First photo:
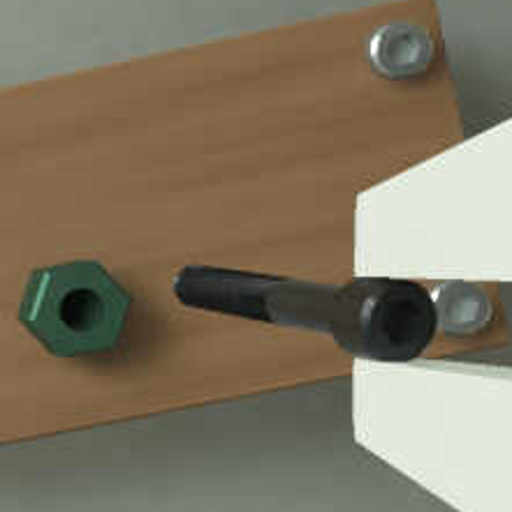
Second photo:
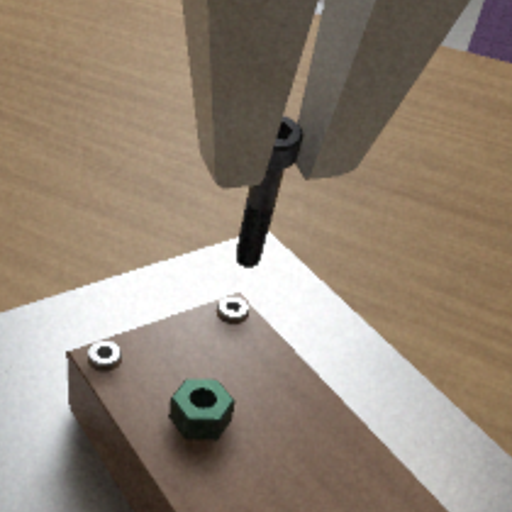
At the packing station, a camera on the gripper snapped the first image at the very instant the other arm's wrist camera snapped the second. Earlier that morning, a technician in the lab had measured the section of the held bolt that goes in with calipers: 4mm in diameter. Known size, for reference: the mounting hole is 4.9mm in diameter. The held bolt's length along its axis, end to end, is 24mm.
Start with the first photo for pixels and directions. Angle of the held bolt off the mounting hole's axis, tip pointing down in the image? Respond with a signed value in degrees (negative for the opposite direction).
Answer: -1.9
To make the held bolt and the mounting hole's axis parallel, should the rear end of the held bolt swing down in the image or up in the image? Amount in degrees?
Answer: 1.9° up
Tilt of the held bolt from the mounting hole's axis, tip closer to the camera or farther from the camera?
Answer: closer
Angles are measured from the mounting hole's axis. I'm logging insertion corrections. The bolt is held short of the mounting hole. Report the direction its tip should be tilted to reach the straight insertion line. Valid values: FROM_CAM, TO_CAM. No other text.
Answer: FROM_CAM
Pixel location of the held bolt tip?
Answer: [193, 285]
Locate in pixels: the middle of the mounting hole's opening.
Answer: [82, 309]
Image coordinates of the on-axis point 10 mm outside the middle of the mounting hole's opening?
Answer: [113, 315]
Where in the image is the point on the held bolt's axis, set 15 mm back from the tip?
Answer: [312, 306]
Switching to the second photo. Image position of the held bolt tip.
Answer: [247, 258]
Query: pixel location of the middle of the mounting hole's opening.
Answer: [203, 398]
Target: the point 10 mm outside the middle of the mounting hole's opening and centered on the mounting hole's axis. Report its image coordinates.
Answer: [208, 357]
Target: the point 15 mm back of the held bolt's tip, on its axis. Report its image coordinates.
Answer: [264, 185]
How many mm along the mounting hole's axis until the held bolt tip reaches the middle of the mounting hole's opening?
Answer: 29.9 mm
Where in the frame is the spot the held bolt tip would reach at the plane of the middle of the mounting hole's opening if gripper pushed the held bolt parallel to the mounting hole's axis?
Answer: [224, 394]
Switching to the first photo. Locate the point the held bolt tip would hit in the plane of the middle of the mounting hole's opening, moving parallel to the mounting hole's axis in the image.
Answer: [83, 273]
